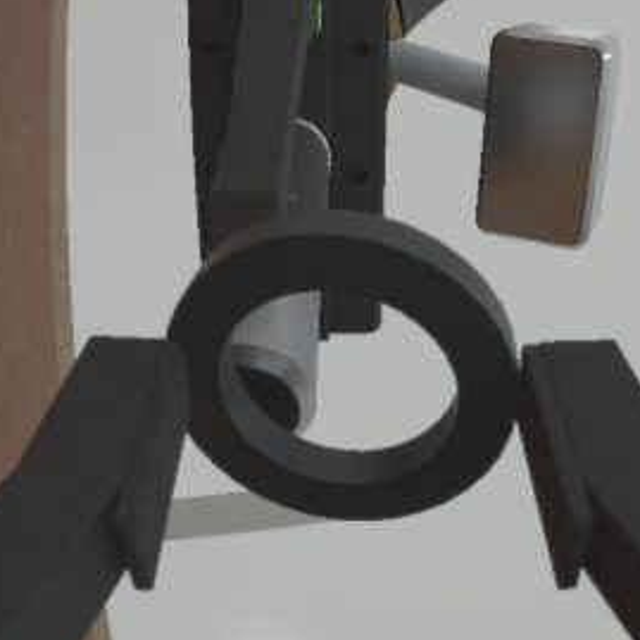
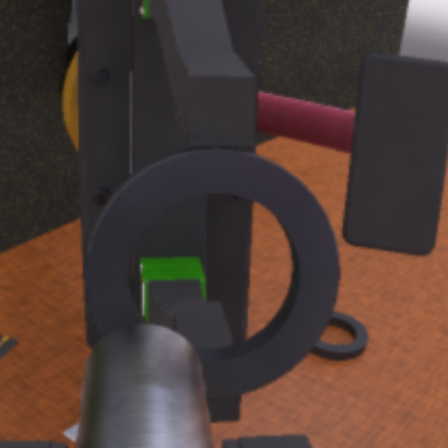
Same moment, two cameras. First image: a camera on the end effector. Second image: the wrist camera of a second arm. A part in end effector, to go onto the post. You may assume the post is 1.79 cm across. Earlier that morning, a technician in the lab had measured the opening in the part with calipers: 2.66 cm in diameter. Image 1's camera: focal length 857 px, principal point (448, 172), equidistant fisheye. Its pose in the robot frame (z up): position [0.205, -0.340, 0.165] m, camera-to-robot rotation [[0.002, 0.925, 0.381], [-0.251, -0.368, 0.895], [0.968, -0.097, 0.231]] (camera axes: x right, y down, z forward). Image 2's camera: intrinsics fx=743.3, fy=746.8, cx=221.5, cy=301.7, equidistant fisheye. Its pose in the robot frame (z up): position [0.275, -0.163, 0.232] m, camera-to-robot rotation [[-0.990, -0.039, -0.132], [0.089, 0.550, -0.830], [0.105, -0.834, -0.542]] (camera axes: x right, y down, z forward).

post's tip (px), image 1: (246, 410)
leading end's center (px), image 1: (344, 363)
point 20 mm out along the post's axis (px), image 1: (232, 521)
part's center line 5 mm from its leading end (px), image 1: (337, 389)
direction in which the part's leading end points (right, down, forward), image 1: [0.05, -0.39, 0.92]
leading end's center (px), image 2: (215, 279)
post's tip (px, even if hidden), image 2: (143, 370)
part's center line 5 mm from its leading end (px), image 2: (211, 271)
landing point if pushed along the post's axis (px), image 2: (218, 294)
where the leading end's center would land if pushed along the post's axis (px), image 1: (343, 338)

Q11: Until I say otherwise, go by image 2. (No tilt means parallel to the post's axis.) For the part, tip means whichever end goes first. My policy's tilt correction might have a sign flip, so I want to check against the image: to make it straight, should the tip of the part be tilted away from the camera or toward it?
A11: The tip should be tilted away from the camera.

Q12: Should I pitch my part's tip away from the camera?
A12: Yes.

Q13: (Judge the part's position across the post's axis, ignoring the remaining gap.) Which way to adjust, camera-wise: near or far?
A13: Far.

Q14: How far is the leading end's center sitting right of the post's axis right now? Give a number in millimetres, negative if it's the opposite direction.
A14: 12

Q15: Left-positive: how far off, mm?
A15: -12 mm

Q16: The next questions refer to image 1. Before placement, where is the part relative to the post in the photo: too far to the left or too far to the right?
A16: It's too far to the right.

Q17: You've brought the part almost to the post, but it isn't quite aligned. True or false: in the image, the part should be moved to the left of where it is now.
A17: True

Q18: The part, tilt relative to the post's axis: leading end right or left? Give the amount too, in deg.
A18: right, 9 degrees
